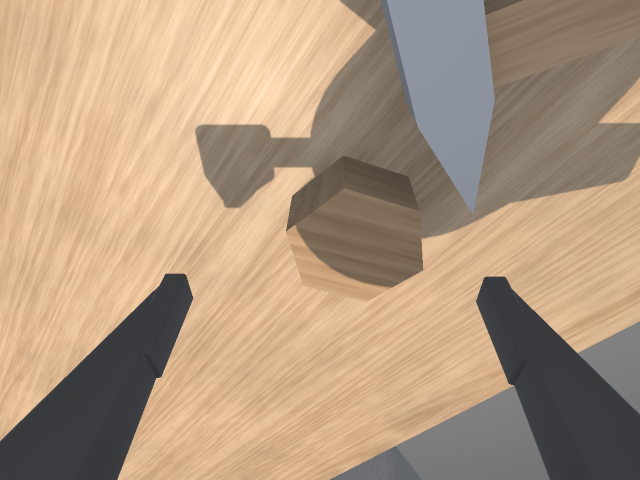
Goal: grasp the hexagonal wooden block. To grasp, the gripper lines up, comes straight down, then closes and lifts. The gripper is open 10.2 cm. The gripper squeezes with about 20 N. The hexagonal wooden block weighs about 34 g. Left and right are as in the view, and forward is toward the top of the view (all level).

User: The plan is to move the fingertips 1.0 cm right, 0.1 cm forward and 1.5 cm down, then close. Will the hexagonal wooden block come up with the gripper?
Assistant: No

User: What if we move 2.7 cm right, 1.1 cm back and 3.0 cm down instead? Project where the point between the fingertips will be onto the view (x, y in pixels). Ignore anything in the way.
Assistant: [396, 257]

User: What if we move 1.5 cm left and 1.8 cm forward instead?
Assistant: [288, 247]

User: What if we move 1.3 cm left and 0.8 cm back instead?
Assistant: [295, 302]

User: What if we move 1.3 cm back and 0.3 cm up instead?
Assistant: [332, 317]

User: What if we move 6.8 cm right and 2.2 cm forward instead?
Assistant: [550, 242]

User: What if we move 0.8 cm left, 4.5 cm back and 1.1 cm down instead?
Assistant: [314, 342]

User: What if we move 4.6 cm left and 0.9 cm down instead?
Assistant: [210, 267]
